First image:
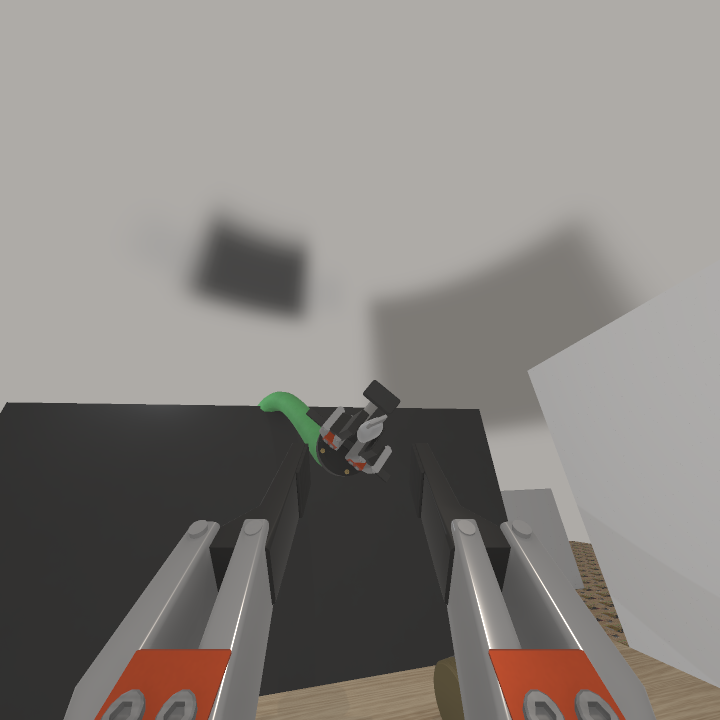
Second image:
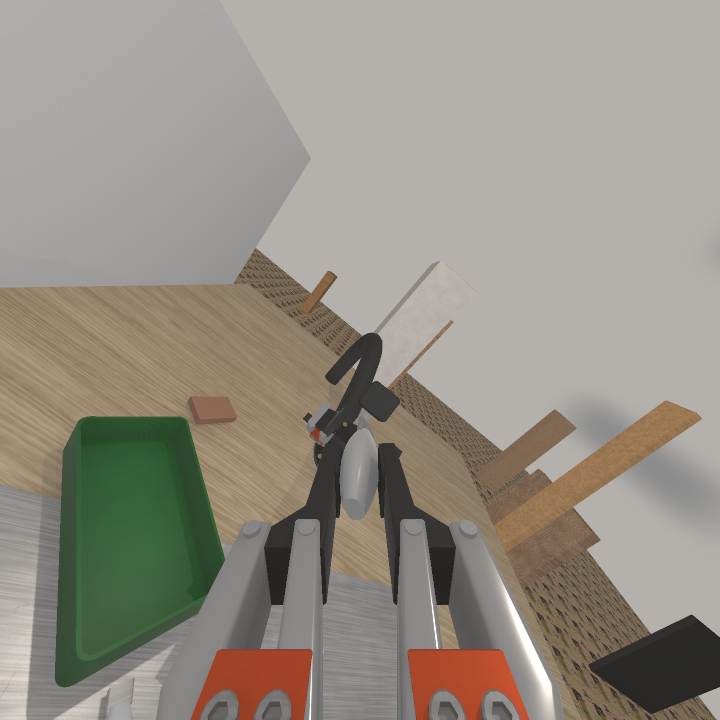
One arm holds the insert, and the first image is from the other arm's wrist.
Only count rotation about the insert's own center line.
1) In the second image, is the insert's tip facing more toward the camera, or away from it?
Away
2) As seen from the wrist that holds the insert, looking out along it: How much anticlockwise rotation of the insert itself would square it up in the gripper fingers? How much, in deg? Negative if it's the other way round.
-28.1
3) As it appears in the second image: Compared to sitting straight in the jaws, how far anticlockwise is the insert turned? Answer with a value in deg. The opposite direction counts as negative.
+28.1
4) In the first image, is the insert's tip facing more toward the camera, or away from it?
Toward
